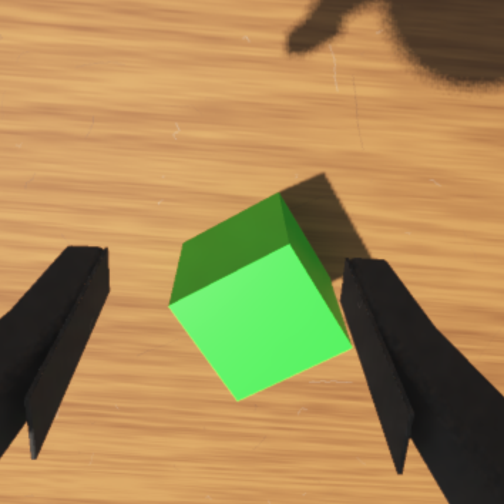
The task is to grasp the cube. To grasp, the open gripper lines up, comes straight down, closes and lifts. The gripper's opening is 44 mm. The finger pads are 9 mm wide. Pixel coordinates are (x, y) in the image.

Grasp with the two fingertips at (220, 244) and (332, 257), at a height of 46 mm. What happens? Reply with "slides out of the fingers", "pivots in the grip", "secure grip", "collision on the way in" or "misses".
slides out of the fingers
